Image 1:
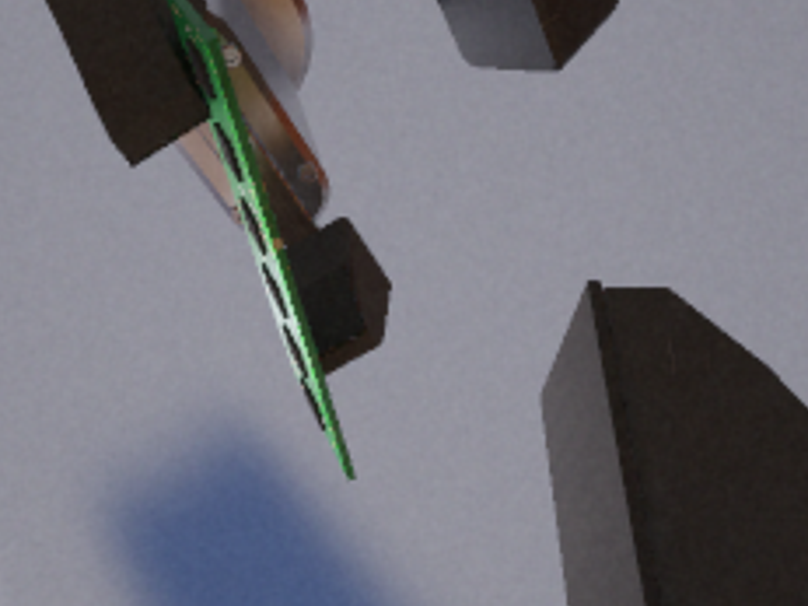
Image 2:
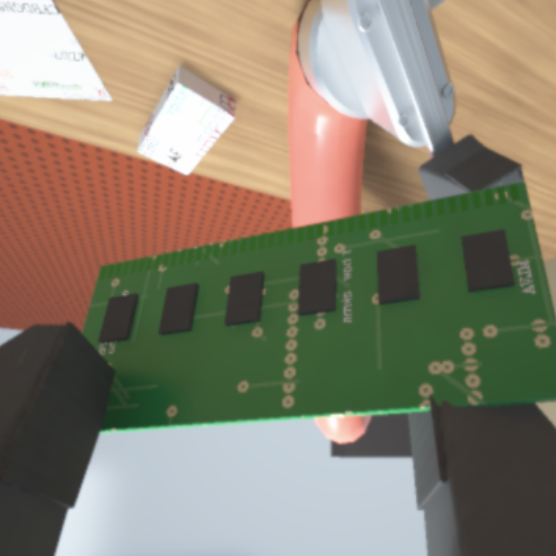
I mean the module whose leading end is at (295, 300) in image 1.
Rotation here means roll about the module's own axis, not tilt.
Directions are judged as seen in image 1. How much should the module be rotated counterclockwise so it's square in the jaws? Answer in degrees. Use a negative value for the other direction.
17
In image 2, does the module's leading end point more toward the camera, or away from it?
Away
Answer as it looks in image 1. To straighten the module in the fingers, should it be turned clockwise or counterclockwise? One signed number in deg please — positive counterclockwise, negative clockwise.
17
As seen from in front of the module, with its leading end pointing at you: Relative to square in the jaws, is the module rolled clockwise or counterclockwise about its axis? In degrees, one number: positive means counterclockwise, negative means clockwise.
-17
